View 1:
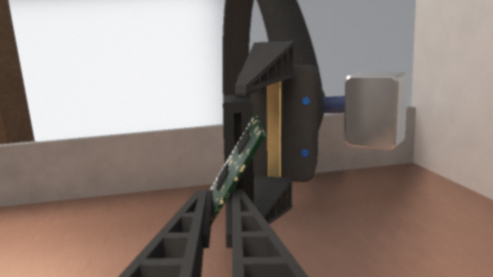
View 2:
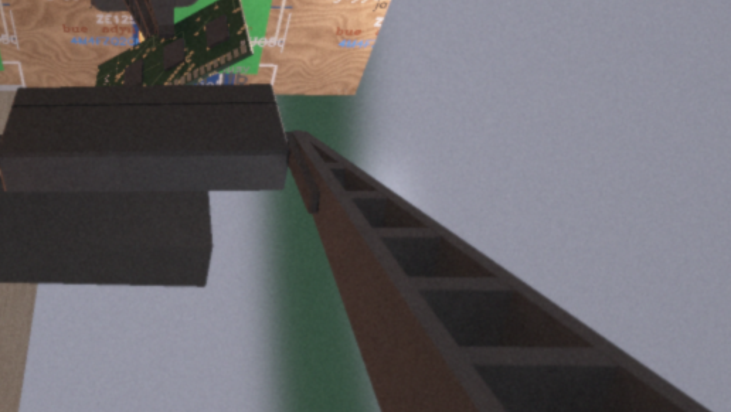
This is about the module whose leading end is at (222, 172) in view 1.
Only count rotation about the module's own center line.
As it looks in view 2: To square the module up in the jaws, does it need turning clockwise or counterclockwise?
Clockwise
